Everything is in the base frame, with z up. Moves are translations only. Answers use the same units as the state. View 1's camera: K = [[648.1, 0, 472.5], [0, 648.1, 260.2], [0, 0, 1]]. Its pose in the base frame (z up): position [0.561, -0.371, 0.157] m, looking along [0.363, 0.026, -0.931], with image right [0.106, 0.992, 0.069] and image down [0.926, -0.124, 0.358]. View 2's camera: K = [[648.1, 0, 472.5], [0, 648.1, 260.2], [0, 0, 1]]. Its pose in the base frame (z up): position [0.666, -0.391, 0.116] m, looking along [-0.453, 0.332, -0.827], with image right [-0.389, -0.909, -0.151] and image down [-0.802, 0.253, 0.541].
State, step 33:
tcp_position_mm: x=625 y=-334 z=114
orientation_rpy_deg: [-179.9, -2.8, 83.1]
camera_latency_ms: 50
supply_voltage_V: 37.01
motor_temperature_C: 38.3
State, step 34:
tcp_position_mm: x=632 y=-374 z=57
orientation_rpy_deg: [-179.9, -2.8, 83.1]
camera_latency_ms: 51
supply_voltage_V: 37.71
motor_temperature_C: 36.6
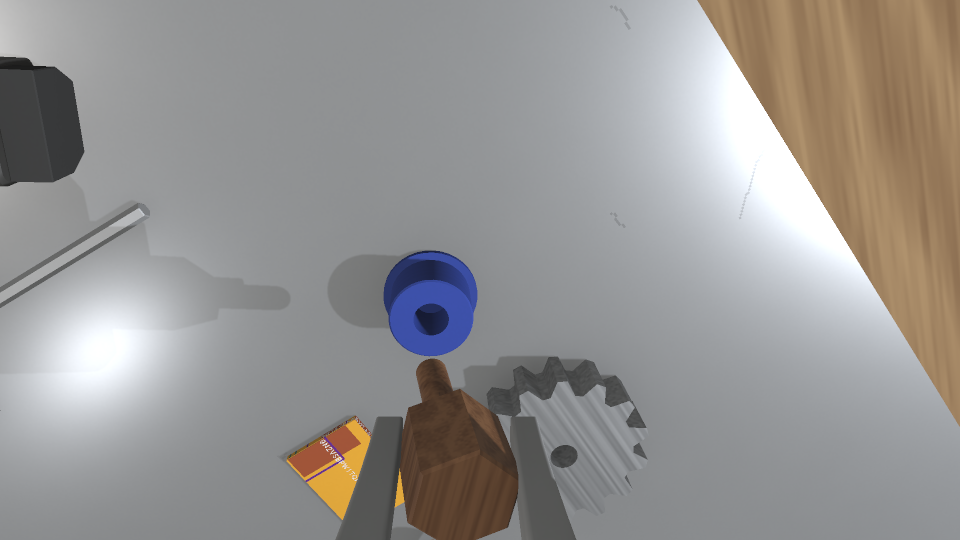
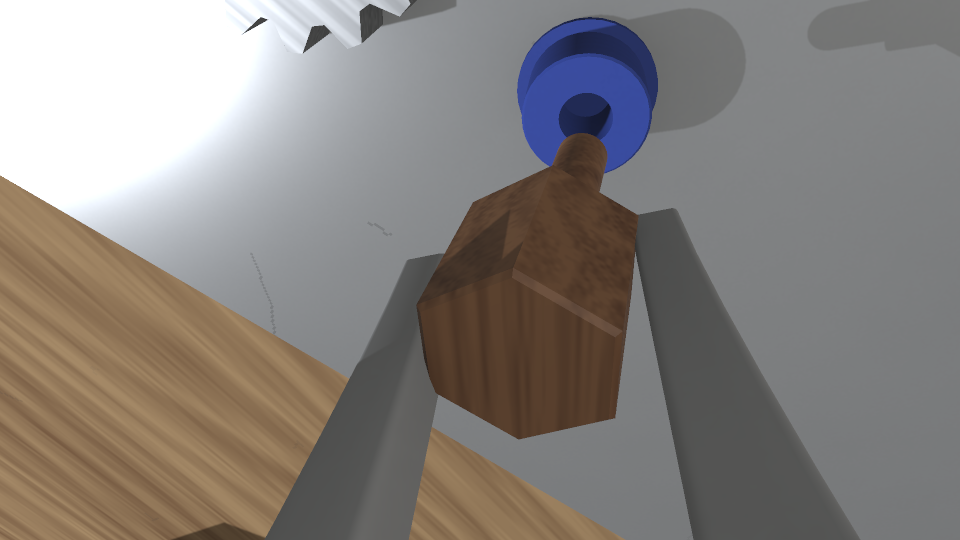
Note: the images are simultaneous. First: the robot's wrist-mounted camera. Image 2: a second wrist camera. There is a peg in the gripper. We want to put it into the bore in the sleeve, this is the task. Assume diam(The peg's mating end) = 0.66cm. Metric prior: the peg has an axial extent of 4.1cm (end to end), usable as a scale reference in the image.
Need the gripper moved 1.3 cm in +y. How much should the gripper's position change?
x=0 y=13 z=0

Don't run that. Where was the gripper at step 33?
x=625 y=-334 z=114

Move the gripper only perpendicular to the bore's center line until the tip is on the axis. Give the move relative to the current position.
x=-2 y=1 z=0
